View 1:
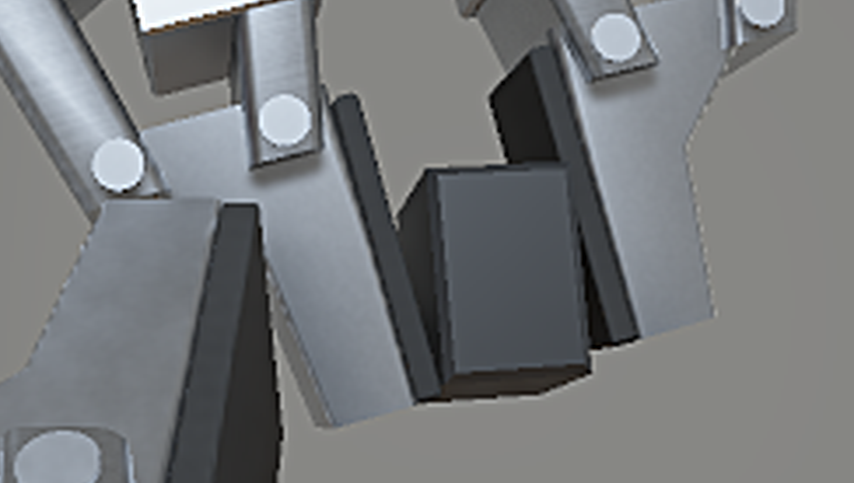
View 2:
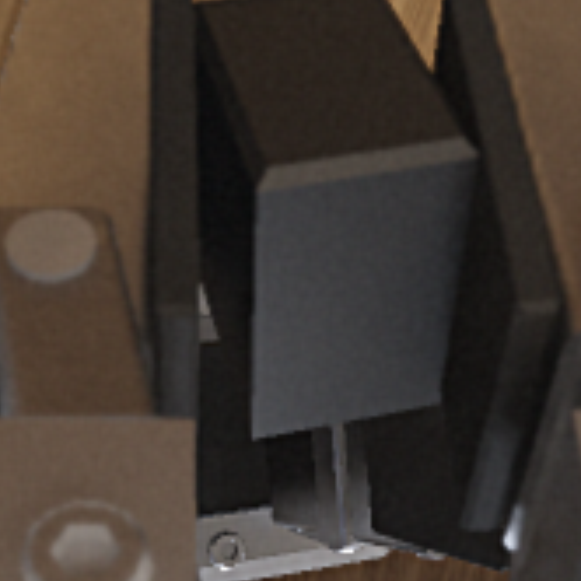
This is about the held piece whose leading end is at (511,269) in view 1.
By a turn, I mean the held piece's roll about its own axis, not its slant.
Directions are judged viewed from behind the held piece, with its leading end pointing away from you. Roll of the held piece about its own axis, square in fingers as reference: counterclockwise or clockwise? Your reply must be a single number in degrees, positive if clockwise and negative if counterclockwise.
-12

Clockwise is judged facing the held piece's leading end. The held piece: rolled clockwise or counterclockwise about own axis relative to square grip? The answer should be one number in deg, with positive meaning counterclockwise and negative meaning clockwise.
-12

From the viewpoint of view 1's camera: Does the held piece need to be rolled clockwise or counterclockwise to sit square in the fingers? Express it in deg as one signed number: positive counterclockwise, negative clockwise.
+12

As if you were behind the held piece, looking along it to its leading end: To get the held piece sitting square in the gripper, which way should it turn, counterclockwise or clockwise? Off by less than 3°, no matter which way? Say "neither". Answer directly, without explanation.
Clockwise
